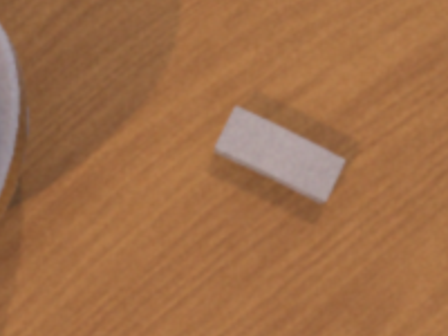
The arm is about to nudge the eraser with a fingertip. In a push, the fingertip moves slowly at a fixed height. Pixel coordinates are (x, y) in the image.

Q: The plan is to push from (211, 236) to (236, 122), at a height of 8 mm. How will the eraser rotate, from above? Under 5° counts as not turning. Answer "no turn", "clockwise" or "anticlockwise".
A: clockwise
